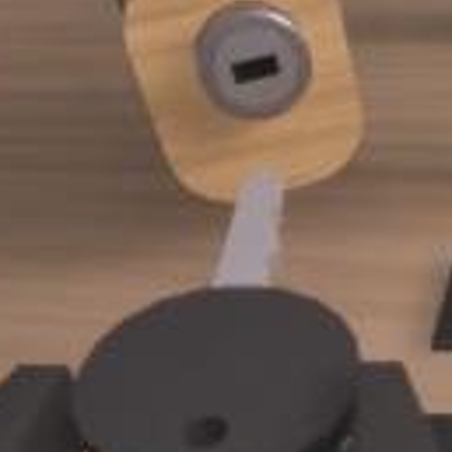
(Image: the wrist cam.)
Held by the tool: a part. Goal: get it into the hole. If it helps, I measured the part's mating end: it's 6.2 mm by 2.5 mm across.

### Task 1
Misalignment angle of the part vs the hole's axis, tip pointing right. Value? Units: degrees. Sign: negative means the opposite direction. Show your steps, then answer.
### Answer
Tip at (273, 177)
30 mm back along its center line: (234, 335)
If it were straight, that would be at (314, 313)
The difference has a component of 83.4 px left
At about 10.21 px/mm, that's 83.4 / 10.21 = 8.2 mm
Its tail end leans asin(8.2 / 30) = 16° that way, so its tip points right
Answer: 16
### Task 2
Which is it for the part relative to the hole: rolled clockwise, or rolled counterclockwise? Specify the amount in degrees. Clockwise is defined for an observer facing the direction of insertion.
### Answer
clockwise, 8°
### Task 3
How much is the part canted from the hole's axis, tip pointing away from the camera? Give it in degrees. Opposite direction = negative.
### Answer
-1
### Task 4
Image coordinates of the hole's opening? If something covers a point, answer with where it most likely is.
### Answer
(255, 68)
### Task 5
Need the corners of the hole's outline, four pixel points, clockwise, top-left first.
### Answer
(229, 64), (275, 52), (281, 73), (236, 84)
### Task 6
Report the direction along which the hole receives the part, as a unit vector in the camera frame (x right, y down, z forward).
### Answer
[-0.28, -0.57, 0.77]
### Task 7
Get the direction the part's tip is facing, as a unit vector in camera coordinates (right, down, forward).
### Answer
[-0.02, -0.64, 0.77]
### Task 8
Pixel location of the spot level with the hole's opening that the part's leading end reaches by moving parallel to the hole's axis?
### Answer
(242, 74)
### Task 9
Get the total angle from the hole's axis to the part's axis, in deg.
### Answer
16°
